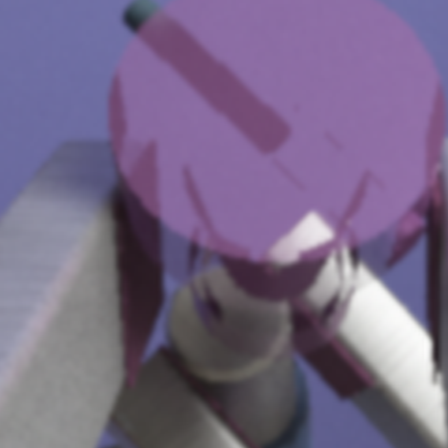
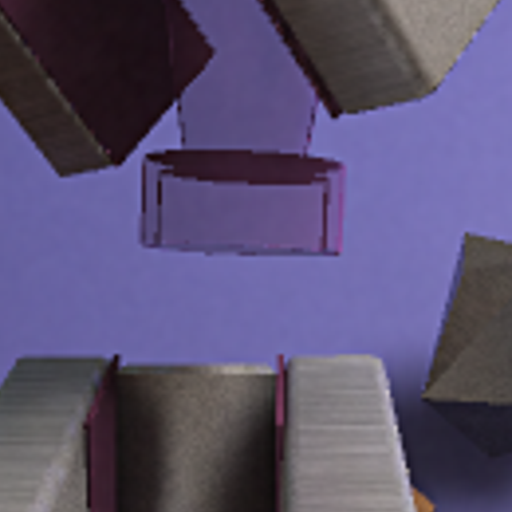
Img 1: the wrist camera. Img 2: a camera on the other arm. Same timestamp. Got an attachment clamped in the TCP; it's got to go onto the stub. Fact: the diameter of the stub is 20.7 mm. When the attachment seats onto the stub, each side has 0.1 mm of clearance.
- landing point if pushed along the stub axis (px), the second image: (241, 364)
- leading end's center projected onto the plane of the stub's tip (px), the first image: (276, 318)
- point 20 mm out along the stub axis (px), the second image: (196, 207)
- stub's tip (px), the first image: (225, 318)
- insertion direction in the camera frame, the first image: [-0.02, 0.43, 0.90]
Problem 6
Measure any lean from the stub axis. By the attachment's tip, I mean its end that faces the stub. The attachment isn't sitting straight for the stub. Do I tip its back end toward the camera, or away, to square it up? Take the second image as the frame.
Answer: Away
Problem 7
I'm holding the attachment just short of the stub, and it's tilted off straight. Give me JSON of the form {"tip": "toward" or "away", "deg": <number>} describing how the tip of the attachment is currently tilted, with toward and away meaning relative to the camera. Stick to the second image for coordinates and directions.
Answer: {"tip": "away", "deg": 2}
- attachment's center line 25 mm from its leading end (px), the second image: (249, 44)
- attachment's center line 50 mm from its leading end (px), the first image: (278, 117)
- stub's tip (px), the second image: (196, 364)
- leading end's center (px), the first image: (272, 284)
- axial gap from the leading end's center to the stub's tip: 14.1 mm
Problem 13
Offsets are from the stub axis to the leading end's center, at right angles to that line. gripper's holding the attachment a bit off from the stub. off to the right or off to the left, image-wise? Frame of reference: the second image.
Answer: to the right
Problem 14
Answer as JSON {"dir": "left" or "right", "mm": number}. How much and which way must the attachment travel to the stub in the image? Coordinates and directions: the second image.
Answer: {"dir": "left", "mm": 5.6}
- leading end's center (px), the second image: (240, 250)
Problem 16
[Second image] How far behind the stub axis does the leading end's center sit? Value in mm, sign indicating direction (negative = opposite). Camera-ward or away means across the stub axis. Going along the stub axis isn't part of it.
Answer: -6.1
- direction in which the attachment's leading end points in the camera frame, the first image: [-0.08, 0.44, 0.89]
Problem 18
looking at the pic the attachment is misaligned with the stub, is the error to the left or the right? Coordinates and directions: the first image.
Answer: to the right
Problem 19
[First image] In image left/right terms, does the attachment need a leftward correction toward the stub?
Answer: Yes
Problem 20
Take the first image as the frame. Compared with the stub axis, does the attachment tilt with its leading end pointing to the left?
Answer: yes
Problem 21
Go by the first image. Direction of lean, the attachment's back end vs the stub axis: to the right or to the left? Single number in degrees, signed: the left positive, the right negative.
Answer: -3
